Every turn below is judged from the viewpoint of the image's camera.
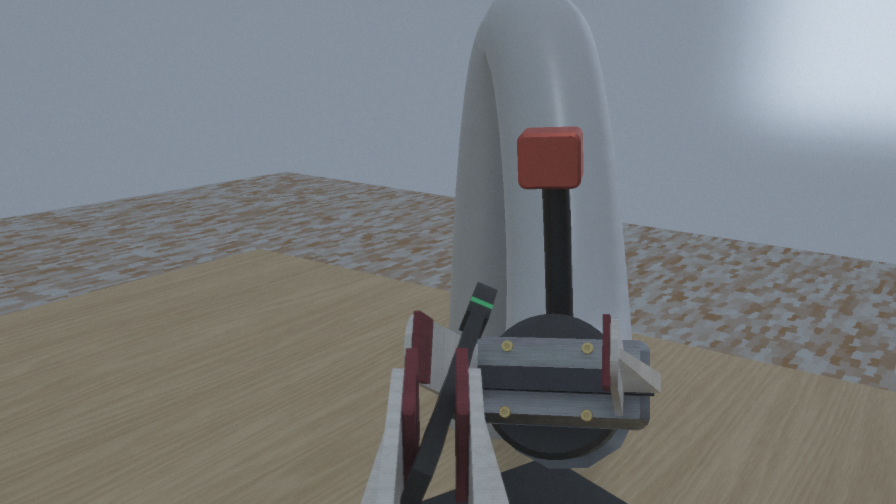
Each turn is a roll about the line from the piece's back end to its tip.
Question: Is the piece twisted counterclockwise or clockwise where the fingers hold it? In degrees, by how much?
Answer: Clockwise, 21°
